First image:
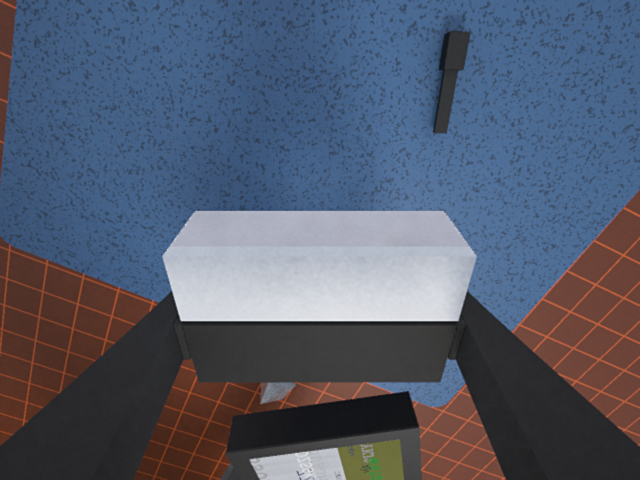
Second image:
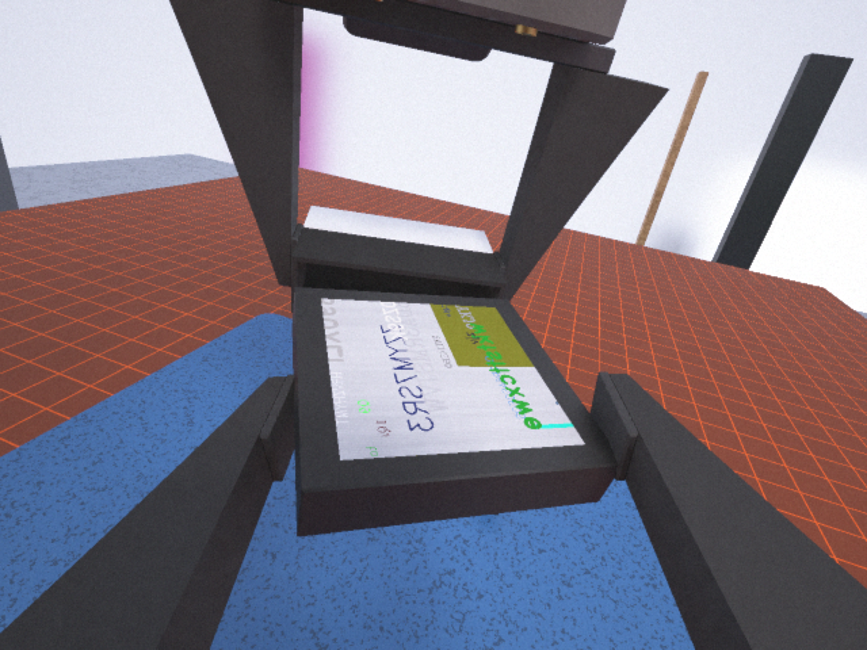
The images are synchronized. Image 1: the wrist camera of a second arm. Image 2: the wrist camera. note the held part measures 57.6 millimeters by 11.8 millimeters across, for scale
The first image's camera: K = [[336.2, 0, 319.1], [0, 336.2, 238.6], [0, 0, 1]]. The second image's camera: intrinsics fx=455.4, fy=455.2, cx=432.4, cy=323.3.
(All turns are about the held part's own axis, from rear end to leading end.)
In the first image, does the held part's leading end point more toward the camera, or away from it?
Toward
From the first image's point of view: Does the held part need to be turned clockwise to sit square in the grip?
Yes
